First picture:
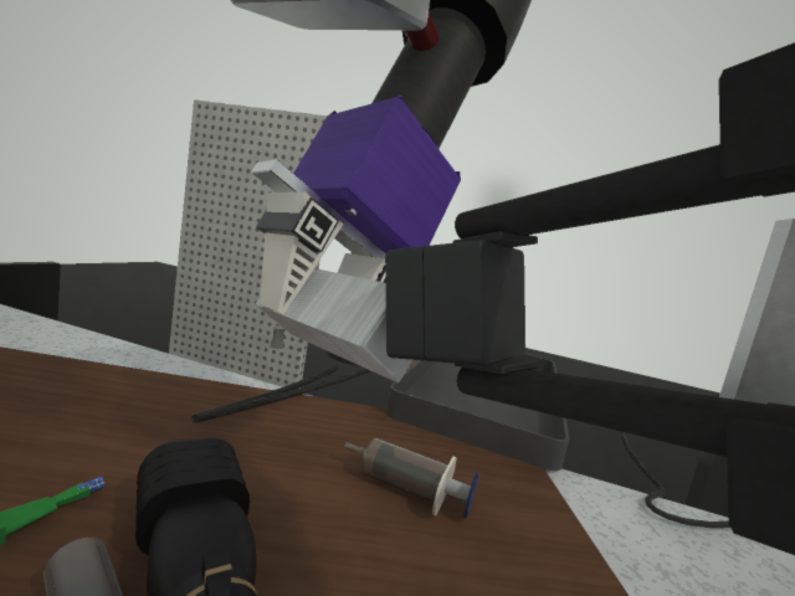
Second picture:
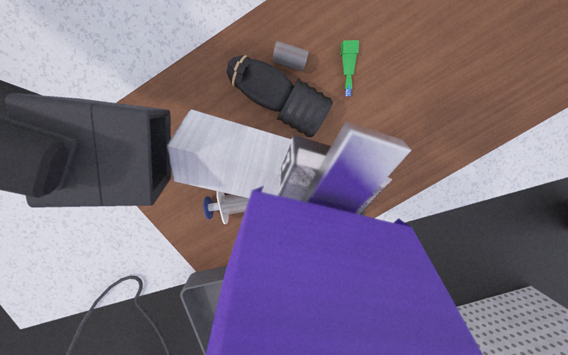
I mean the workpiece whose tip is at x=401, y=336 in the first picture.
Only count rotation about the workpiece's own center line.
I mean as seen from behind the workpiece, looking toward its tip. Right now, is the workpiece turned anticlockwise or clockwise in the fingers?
anticlockwise
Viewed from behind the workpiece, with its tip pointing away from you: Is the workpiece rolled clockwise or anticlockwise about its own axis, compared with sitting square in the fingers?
anticlockwise
